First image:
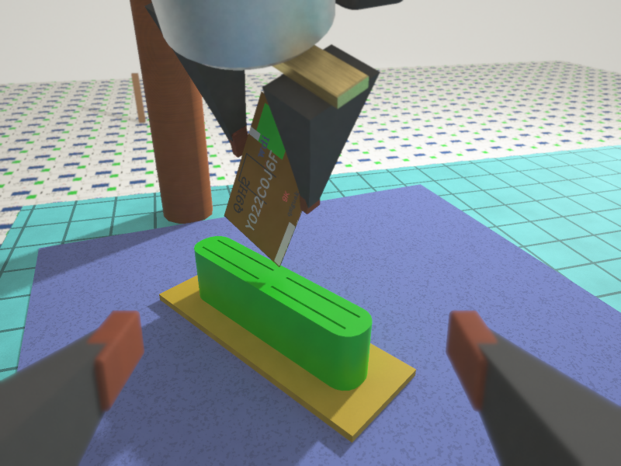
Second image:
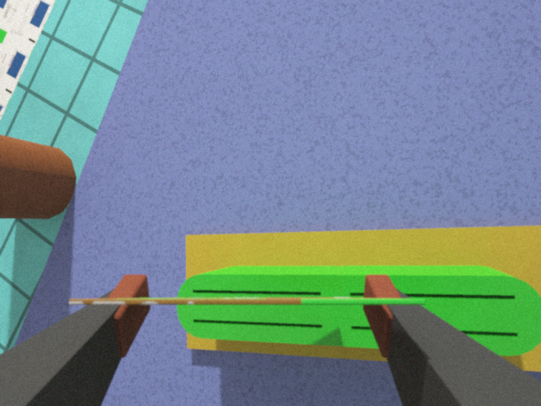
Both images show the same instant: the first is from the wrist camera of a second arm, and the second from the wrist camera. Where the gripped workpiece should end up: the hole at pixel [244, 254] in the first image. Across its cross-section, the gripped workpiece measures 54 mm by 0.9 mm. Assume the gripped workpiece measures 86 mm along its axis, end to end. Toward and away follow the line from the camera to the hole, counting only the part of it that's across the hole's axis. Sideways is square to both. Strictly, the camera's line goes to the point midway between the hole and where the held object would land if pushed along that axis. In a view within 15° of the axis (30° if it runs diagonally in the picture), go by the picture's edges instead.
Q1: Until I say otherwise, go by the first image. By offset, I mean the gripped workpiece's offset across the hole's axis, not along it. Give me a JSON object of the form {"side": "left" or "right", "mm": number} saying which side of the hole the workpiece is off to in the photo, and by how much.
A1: {"side": "right", "mm": 4.7}
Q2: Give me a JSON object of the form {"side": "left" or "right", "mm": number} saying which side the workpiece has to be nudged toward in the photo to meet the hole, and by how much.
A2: {"side": "left", "mm": 4.7}
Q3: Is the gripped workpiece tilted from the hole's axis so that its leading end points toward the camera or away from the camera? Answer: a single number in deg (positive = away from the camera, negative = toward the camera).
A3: +7
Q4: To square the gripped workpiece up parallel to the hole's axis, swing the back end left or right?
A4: Left
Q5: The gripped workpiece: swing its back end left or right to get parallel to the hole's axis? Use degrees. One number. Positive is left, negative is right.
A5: +18
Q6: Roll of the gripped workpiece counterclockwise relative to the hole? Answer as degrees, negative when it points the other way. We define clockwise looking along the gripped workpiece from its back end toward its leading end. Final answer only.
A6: 0
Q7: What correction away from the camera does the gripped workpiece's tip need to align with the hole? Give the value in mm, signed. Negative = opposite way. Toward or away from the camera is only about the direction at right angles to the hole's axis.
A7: +5.7
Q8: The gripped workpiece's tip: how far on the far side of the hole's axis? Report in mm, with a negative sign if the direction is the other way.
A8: -5.7
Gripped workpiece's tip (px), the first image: (250, 240)
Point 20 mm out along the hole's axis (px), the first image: (242, 227)
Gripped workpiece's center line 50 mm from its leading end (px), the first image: (274, 172)
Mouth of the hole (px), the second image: (253, 292)
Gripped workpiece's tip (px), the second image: (260, 298)
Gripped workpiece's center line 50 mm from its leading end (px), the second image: (255, 299)
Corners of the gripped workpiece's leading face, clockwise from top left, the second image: (190, 297), (330, 297), (331, 299), (190, 299)
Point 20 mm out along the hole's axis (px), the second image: (235, 301)
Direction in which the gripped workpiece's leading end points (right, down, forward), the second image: [0.00, 0.23, 0.97]
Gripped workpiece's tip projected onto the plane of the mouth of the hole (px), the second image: (271, 292)
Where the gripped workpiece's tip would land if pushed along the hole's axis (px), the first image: (251, 258)
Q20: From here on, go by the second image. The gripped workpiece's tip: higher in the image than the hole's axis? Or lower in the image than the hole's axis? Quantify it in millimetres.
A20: Lower, 3.2 mm
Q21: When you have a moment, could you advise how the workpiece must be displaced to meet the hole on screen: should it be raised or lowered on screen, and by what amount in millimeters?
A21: Raised, 3.2 mm
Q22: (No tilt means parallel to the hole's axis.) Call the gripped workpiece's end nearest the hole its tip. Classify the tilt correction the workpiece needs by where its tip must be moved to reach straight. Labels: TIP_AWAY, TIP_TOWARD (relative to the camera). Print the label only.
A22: TIP_TOWARD
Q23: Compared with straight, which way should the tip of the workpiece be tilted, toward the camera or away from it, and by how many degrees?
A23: Toward the camera, 19°
